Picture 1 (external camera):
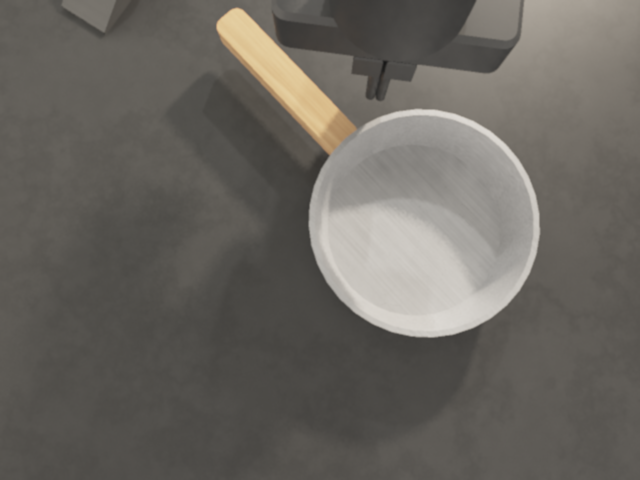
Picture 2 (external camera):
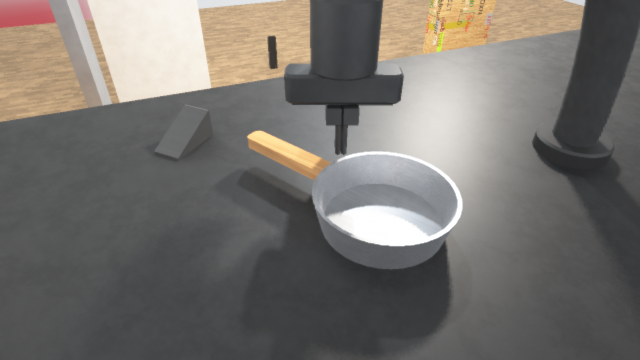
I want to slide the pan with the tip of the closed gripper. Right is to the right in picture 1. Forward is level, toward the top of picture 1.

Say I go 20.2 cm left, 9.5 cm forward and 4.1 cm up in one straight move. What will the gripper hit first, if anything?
Nothing
